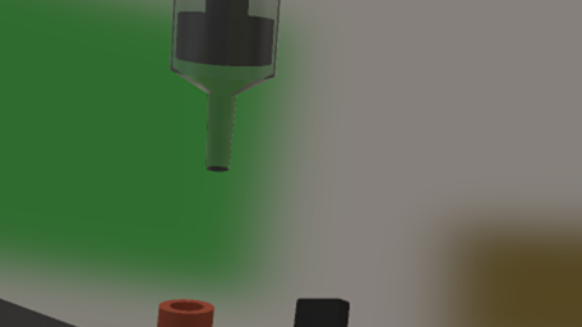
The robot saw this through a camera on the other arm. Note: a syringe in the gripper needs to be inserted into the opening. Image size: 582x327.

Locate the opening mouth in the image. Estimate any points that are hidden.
(186, 306)
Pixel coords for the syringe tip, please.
(217, 168)
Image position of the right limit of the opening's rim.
(204, 307)
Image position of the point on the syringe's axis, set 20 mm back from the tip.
(226, 25)
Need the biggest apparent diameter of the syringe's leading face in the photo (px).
23 px
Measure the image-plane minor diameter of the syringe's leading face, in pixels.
6 px
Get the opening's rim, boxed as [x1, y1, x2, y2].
[169, 301, 204, 310]
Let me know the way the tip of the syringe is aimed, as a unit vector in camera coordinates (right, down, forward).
[-0.09, 0.98, 0.16]
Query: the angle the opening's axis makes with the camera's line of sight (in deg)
75 degrees
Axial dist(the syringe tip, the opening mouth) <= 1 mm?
no
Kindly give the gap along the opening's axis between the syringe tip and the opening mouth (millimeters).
19 mm
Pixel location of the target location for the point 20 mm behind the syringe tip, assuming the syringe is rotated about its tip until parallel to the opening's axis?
(231, 26)
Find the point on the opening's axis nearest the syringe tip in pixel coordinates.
(199, 168)
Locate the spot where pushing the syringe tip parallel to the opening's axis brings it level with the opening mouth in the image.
(204, 304)
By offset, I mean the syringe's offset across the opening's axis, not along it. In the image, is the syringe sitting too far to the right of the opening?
Yes
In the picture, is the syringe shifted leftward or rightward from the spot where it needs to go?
It's shifted rightward.
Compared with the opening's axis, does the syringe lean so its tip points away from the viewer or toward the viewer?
away
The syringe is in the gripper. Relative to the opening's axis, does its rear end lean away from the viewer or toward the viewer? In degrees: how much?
toward, 8 degrees
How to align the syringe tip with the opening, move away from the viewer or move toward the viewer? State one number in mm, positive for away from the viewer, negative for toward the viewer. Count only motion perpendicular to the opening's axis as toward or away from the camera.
-1
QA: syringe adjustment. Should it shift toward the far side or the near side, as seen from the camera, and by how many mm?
Near side, 1 mm
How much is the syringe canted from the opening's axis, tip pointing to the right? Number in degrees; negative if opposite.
+2
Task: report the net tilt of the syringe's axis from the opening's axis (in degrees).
9 degrees
